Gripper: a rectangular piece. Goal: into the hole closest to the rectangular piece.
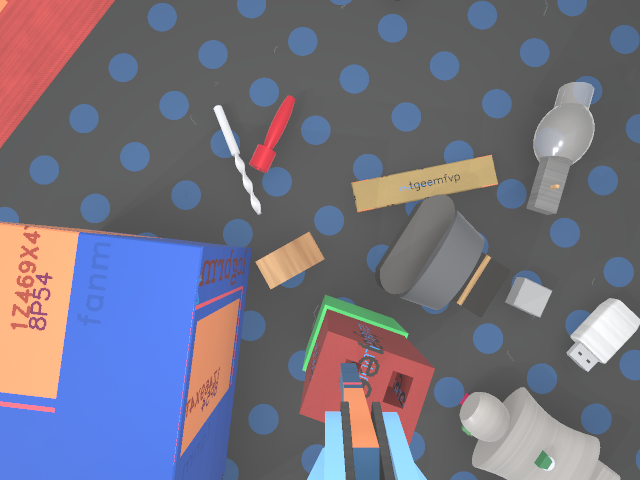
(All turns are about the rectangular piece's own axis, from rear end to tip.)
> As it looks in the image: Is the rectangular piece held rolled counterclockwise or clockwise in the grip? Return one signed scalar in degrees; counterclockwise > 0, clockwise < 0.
0
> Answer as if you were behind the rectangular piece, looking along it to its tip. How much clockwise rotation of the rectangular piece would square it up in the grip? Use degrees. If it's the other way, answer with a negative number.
0
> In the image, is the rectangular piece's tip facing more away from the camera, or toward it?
Away
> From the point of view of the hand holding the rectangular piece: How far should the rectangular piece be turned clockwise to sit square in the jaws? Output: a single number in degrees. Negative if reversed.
0
